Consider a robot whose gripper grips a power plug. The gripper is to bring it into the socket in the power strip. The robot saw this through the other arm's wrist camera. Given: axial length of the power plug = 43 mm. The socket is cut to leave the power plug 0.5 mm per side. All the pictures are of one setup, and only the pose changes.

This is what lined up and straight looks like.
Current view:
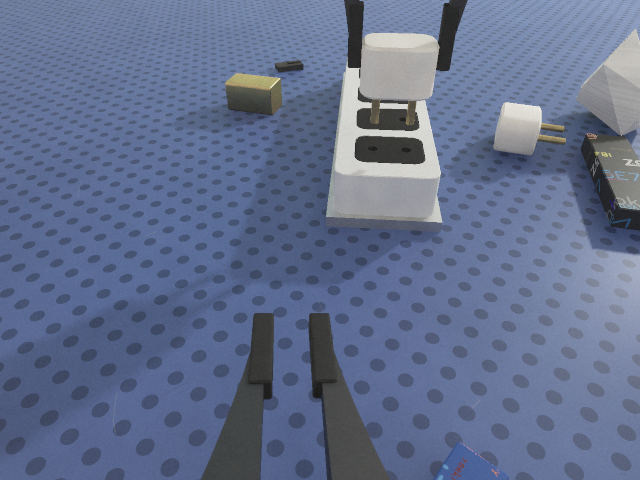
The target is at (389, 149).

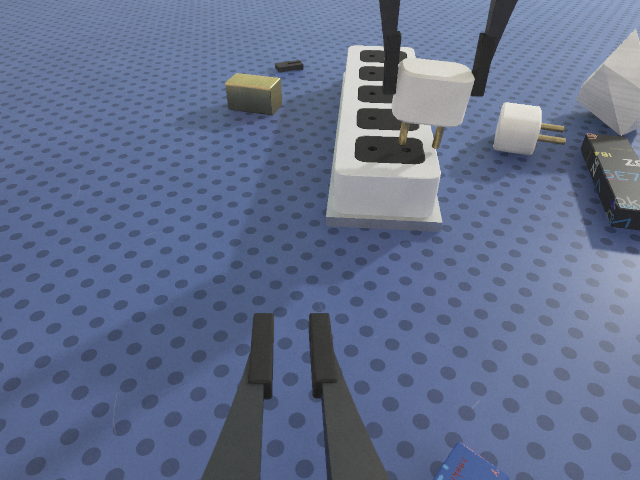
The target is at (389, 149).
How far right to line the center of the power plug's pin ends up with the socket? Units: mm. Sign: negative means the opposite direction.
-16
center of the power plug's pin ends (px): (418, 145)

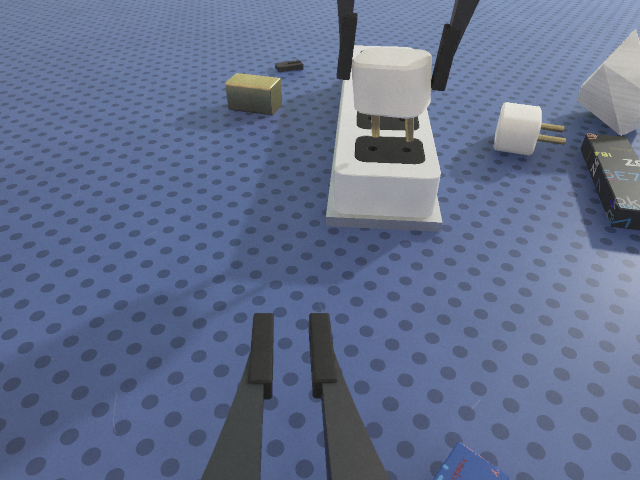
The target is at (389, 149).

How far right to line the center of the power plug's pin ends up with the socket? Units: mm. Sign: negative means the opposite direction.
-1

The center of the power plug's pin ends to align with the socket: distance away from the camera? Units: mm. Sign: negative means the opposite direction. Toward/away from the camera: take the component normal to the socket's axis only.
7
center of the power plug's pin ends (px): (392, 138)

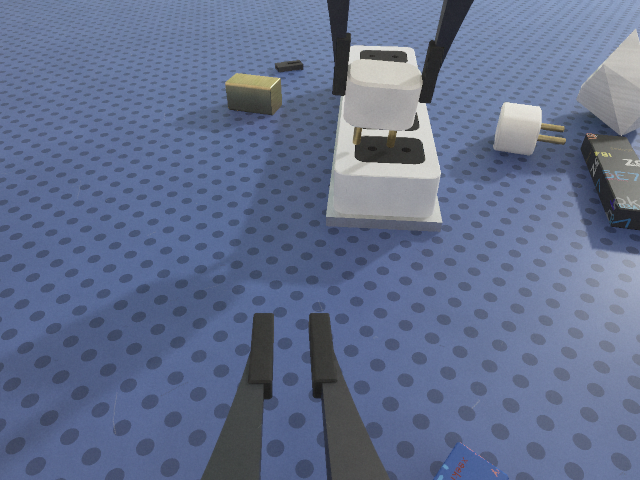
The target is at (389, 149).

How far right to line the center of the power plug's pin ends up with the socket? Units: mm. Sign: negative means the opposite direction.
9

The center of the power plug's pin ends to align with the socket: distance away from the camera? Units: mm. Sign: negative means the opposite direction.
1

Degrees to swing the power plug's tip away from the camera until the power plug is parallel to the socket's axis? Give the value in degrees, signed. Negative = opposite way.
-8
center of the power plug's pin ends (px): (373, 144)
